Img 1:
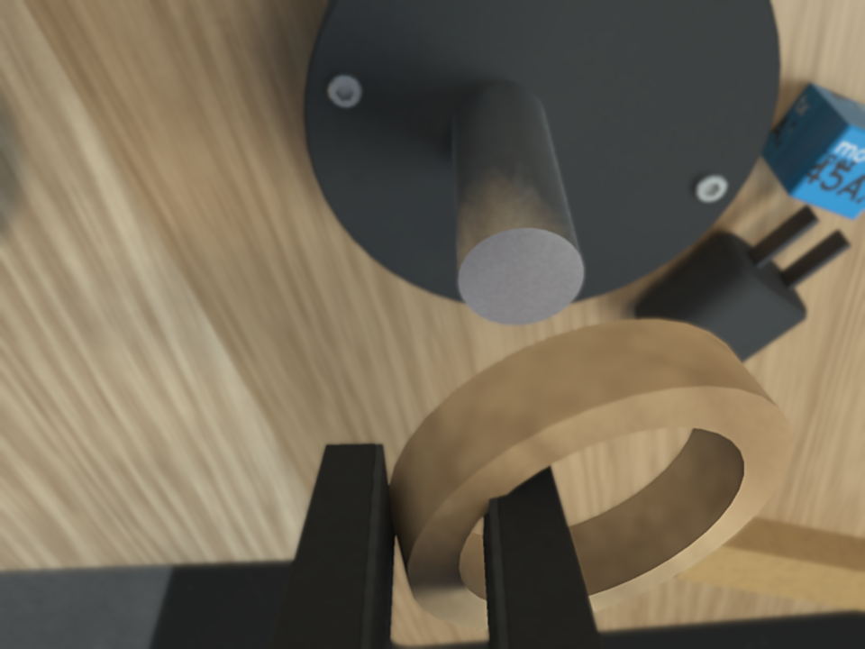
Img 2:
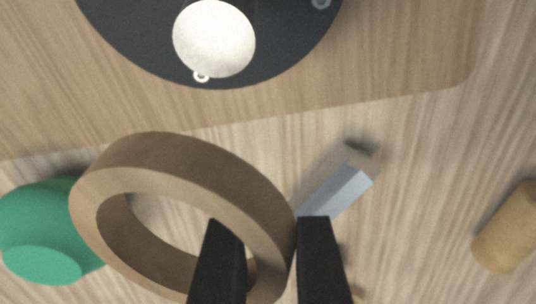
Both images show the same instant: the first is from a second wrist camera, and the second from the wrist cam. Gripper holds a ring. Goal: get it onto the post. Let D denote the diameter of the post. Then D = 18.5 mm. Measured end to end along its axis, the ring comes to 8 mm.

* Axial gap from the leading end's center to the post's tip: 40.1 mm
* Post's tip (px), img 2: [214, 41]
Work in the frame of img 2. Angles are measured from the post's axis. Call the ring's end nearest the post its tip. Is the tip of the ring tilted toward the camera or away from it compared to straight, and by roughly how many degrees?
Toward the camera, 4°
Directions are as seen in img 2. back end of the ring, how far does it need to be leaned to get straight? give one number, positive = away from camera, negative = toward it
-4°
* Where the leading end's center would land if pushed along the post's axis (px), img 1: [526, 215]
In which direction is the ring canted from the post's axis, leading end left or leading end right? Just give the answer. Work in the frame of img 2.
Right
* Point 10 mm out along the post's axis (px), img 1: [527, 326]
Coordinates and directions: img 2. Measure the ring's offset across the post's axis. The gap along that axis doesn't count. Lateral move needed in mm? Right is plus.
-3.2 mm
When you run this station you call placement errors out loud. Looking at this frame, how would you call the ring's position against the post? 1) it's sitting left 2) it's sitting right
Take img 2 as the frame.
2
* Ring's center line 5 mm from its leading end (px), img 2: [182, 238]
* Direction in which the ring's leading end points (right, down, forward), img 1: [-0.26, -0.66, 0.71]
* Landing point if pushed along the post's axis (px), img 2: [219, 85]
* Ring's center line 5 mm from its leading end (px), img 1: [590, 501]
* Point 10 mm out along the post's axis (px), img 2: [208, 63]
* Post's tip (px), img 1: [520, 279]
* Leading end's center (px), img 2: [195, 214]
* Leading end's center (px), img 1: [568, 457]
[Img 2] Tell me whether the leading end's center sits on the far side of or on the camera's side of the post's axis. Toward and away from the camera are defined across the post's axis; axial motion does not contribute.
Far side
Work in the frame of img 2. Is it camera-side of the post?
No.
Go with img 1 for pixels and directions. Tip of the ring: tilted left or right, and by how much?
Left by 15°
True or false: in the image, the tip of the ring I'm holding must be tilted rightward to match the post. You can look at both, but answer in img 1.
True
